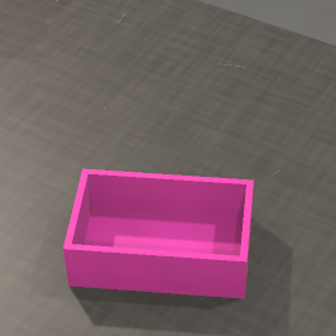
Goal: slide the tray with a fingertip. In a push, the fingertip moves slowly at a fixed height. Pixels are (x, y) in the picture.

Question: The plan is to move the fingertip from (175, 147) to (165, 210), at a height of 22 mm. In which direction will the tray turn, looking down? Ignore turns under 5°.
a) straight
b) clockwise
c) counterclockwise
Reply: a
